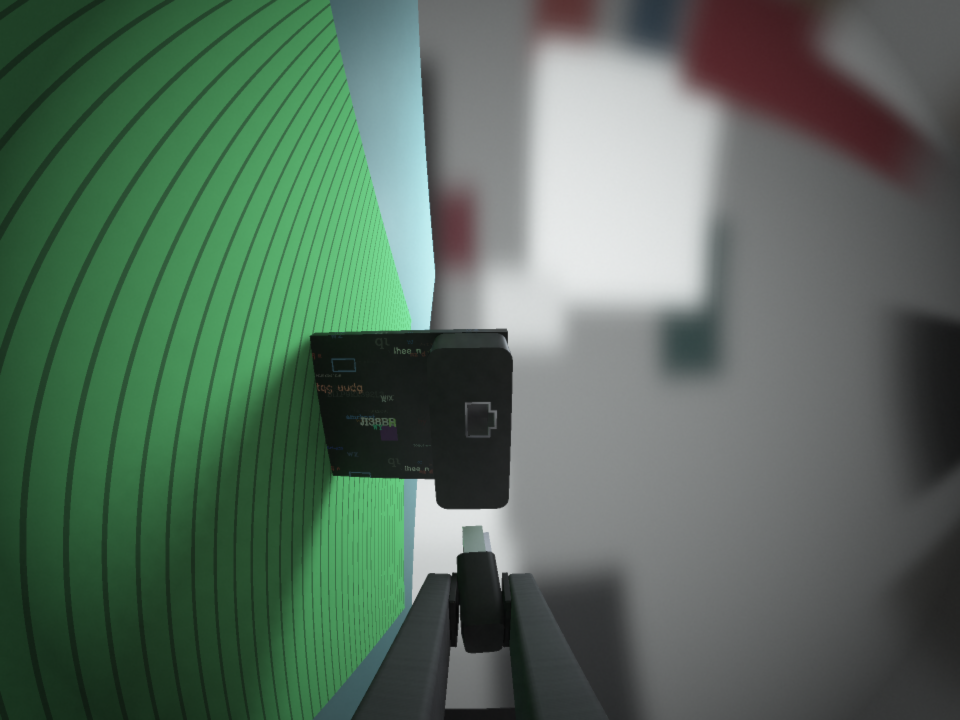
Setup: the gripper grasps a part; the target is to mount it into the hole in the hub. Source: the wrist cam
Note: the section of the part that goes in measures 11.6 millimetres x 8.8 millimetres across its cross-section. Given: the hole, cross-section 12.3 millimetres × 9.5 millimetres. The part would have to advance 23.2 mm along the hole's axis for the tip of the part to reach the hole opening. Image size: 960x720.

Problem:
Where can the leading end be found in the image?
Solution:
[472, 537]
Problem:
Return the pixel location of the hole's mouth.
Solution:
[477, 420]
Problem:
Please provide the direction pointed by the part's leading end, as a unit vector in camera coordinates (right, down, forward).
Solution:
[-0.09, -0.29, 0.95]
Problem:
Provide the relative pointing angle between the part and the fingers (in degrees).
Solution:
18°
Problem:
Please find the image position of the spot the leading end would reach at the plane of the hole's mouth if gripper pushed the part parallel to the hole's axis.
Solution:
[472, 497]
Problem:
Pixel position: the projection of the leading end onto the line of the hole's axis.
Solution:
[479, 454]
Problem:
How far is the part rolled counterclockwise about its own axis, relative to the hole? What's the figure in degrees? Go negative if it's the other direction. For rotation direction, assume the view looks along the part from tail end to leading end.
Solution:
0
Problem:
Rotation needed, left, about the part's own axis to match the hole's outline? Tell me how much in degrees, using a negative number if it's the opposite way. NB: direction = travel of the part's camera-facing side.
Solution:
0
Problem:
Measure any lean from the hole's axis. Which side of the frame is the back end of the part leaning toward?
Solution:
Right
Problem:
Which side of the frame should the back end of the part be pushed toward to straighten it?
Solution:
Left
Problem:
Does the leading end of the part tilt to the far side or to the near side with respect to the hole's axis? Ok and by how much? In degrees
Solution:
0°
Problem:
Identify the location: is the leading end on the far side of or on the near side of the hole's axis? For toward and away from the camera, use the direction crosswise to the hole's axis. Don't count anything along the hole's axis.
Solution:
Far side
